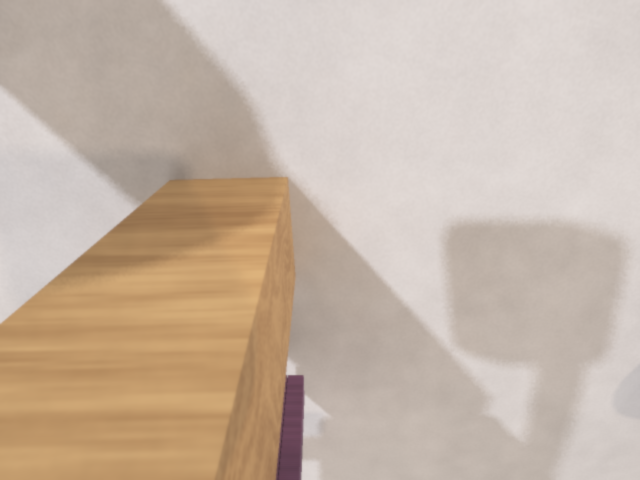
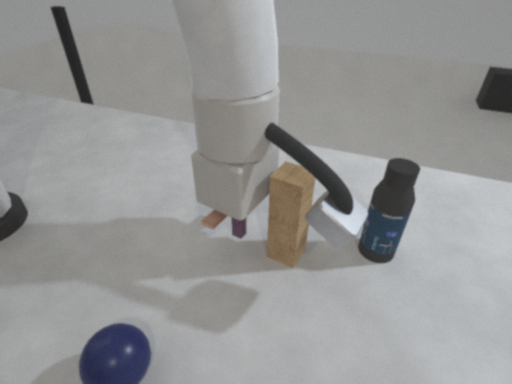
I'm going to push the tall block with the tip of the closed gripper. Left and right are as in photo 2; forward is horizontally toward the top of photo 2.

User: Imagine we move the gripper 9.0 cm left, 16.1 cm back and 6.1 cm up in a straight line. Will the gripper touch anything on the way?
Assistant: No
